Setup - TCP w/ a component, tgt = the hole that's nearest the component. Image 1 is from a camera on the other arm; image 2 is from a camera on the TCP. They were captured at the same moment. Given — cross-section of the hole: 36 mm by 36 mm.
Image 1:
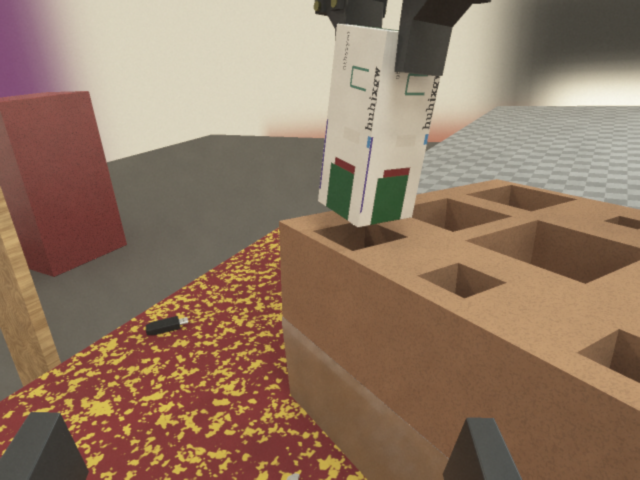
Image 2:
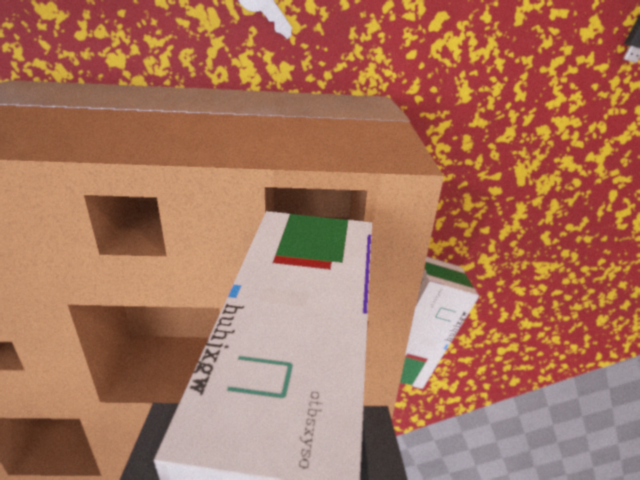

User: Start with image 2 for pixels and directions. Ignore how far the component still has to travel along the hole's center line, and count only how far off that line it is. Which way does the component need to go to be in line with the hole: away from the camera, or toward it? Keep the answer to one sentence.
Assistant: It needs to go toward the camera.
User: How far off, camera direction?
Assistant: 3 mm too far from the camera.
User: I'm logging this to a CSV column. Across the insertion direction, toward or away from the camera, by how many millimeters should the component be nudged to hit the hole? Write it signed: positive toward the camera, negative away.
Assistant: 3
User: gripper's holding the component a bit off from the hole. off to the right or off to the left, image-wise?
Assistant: to the right
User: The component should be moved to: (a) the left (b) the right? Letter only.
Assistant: a
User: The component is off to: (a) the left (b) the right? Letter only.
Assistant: b
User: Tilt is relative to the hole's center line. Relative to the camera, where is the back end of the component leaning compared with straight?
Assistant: Away from the camera
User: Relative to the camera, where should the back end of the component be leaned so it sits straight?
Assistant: Toward the camera
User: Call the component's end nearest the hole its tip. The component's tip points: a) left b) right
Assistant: b
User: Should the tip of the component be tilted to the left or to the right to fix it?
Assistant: The tip should be tilted to the left.
